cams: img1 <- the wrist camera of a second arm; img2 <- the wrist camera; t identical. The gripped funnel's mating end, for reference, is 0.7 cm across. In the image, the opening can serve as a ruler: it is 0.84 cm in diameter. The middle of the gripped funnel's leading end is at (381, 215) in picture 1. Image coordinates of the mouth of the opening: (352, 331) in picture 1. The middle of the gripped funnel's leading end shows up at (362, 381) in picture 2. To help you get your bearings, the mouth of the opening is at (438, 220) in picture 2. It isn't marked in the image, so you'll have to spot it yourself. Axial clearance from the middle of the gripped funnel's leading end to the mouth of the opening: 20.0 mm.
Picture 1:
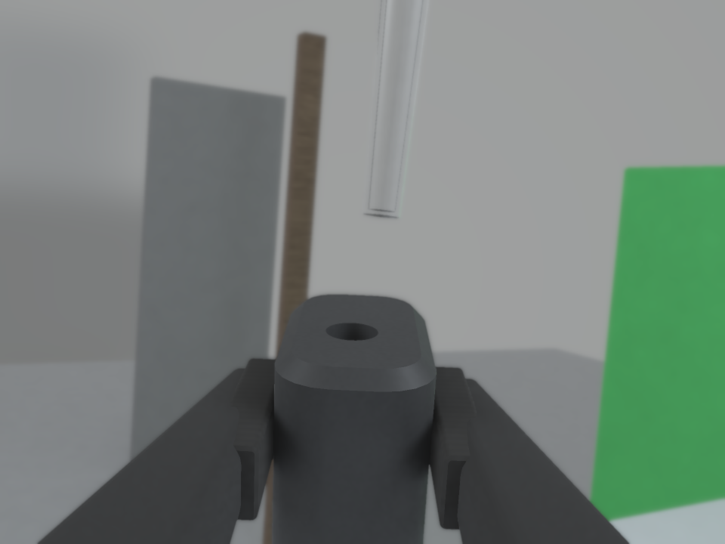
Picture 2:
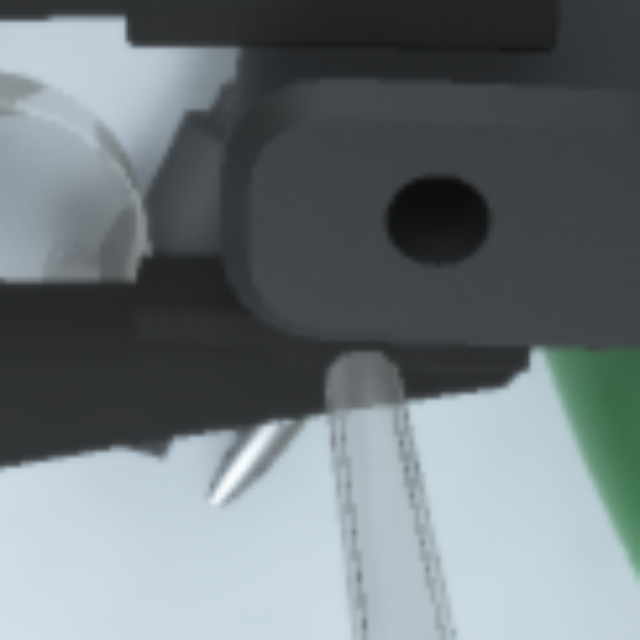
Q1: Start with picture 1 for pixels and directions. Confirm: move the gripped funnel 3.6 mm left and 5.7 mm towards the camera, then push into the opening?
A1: No. That move goes the wrong way. Tilt the gripped funnel's tail end 3° left and 6° towards the camera, pivoting on its tip. Shift the gripped funnel 3.6 mm left and 5.7 mm away from the camera. Then push it straight in.
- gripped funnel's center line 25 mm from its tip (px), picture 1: (400, 39)
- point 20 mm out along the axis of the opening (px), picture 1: (357, 208)
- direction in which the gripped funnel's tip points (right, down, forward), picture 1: [-0.10, 0.98, 0.16]
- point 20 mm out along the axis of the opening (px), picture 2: (442, 342)
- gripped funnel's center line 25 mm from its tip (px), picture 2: (396, 592)
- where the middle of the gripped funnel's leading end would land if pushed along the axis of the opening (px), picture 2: (365, 256)
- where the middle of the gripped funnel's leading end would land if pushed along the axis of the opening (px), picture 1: (374, 345)
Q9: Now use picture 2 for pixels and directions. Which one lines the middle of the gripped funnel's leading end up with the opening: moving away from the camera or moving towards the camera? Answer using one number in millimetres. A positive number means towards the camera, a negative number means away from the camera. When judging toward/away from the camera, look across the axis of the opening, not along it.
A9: 3.3
